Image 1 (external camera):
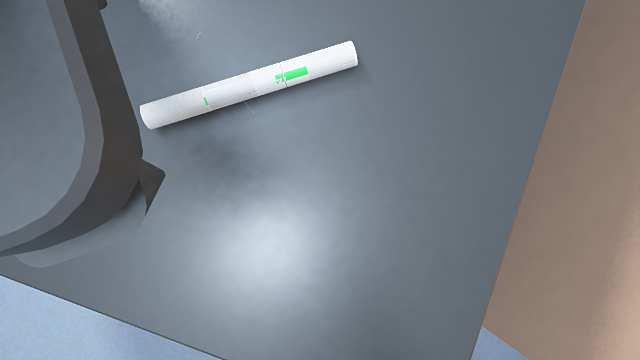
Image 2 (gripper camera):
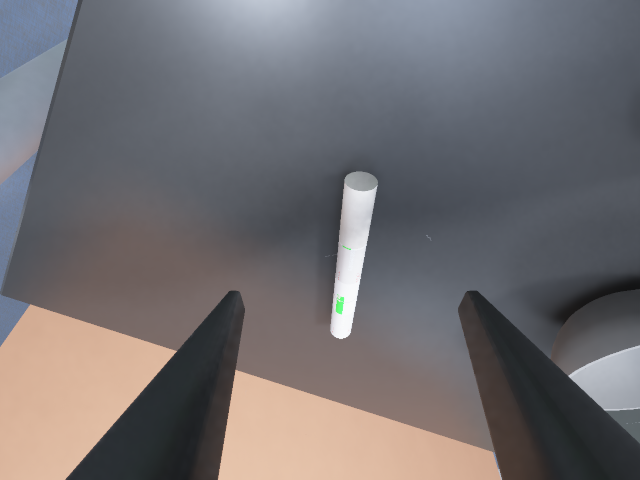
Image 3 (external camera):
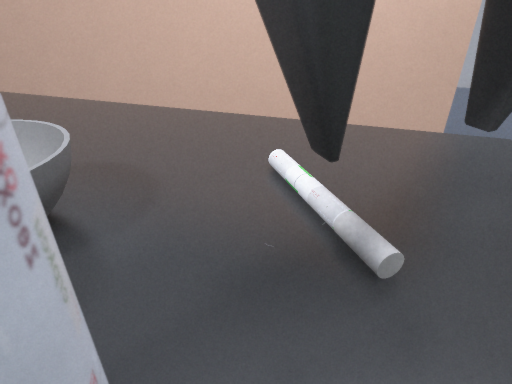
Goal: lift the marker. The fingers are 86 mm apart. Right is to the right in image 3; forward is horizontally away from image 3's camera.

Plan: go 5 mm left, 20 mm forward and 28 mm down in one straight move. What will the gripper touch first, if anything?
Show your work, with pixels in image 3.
Path of the gripper's tip: (409, 140) to (373, 176)
Height above the table: 68 mm to 40 mm
Nothing is in the way.
Answer: Nothing
